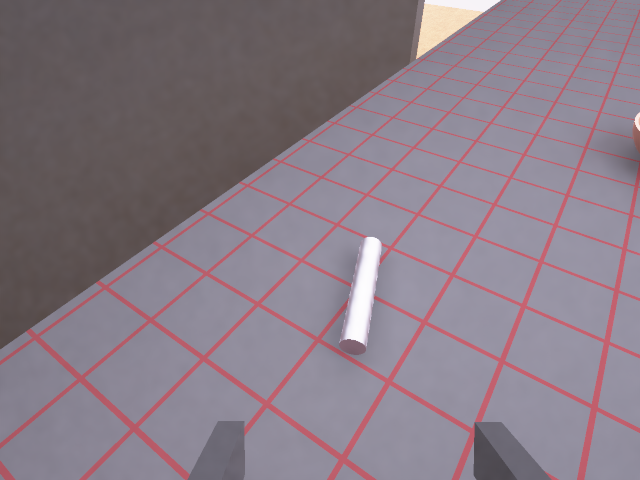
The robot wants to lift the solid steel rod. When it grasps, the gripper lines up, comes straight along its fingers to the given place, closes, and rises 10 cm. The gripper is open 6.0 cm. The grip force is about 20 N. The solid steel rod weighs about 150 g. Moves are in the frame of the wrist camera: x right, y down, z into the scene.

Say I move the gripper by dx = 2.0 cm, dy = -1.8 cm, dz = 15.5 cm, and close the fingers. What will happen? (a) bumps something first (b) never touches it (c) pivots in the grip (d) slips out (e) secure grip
e
